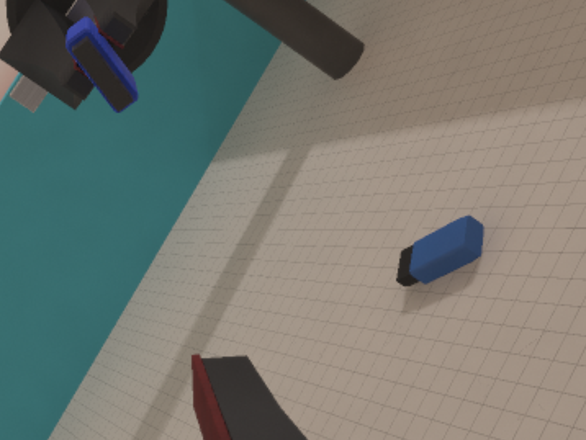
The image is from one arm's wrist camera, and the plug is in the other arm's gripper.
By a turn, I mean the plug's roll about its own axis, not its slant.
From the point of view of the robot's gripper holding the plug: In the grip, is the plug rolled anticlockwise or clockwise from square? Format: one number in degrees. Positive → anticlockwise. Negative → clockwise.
18
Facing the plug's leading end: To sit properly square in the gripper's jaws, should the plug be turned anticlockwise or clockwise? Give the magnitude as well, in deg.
Anticlockwise, 18°
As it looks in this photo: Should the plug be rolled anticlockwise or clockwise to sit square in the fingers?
Anticlockwise
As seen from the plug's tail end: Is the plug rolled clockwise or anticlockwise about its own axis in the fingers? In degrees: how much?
Anticlockwise, 18°
